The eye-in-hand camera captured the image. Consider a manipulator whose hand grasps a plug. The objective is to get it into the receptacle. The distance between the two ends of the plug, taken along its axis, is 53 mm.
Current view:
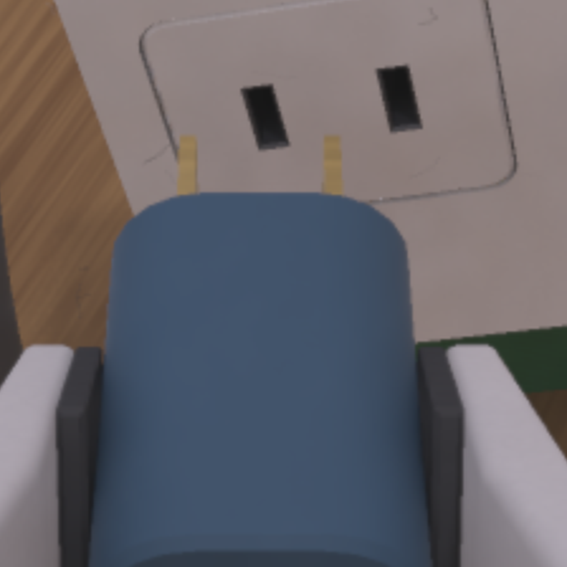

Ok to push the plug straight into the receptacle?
No. Swing the plug's rear end 3° left, pivoting on its leading end. Twist it 13° counterclockwise, as seen from its rear end. Shift the plug 6.3 mm right and 1.3 mm away from the camera. Then slide it straight in.
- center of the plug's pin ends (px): [260, 159]
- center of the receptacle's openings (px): [332, 108]
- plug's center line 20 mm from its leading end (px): [260, 320]
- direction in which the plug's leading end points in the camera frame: [0.00, -0.71, 0.70]
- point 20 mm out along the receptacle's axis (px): [326, 260]
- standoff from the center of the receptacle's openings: 8.9 mm
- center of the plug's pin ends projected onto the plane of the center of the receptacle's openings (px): [264, 94]
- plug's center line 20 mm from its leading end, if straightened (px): [247, 321]
